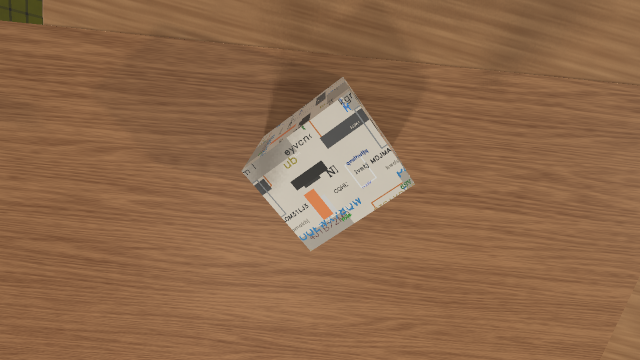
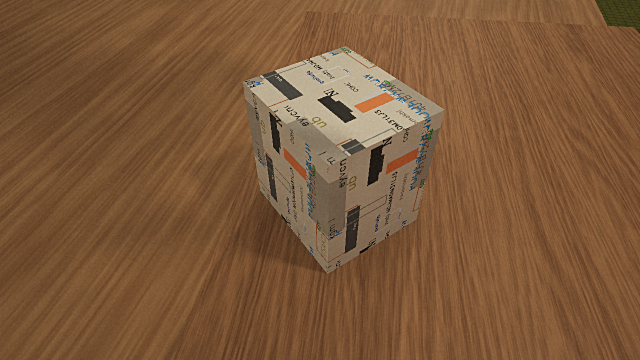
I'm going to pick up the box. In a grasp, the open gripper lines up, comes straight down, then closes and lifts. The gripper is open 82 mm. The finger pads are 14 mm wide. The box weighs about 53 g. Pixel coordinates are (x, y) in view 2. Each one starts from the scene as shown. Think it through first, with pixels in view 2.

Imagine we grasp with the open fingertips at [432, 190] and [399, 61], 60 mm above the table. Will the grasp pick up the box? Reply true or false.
Way in: clear.
The fingers overlap it by 5 mm from their tips.
They meet a corner or a slope.
That's too steep for friction to hold.
Answer: false

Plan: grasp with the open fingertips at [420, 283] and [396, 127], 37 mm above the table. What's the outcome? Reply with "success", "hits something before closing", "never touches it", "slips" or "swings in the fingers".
Way in: a finger hits the box at [388, 73].
Answer: hits something before closing
